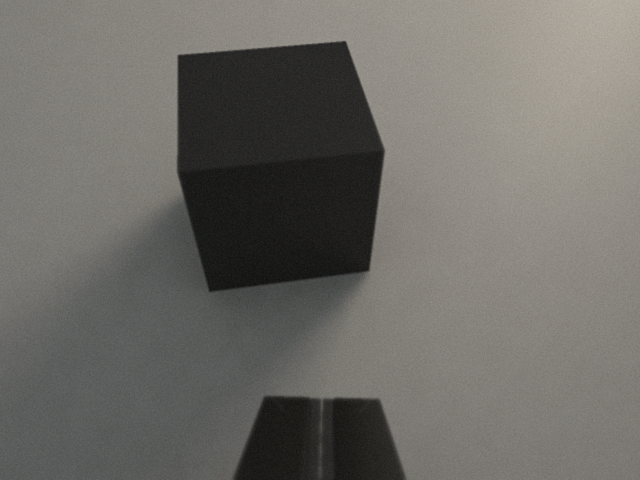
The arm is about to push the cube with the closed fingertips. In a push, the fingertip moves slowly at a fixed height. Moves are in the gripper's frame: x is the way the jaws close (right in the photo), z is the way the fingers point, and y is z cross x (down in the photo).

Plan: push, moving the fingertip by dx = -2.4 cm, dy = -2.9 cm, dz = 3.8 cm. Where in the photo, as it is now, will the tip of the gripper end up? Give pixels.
(216, 235)

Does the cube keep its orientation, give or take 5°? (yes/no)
no

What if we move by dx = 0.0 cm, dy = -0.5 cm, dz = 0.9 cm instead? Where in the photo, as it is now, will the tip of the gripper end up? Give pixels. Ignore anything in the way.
(321, 403)
